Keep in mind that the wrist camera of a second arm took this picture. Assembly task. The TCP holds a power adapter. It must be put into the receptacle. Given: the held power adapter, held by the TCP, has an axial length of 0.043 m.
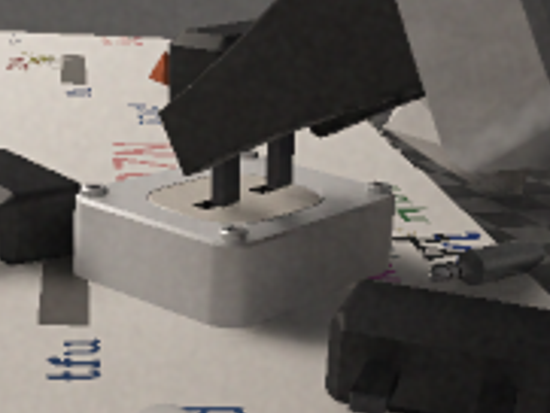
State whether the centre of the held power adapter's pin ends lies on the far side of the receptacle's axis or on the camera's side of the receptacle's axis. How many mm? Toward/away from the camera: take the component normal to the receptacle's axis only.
Can't tell exactly from this view: probably between 7.0 mm to the camera's side and 6.0 mm to the far side. I'd look again from closer, or from another side.

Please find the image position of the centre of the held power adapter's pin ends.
(253, 195)

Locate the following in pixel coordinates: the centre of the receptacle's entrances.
(236, 196)

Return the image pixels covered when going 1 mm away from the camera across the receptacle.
1.1

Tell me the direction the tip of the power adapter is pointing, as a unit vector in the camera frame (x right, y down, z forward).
[-0.01, 0.97, 0.24]

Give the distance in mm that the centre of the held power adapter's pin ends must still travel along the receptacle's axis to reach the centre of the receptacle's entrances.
1.6 mm

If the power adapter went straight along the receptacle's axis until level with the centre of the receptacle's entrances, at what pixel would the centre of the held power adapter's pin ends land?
(252, 201)
